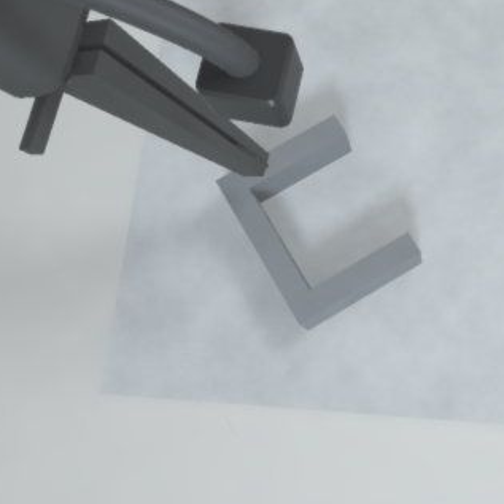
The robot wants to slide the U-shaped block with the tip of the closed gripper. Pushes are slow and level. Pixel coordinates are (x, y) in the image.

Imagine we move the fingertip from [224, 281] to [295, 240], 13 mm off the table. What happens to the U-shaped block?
It slides along with almost no turn.
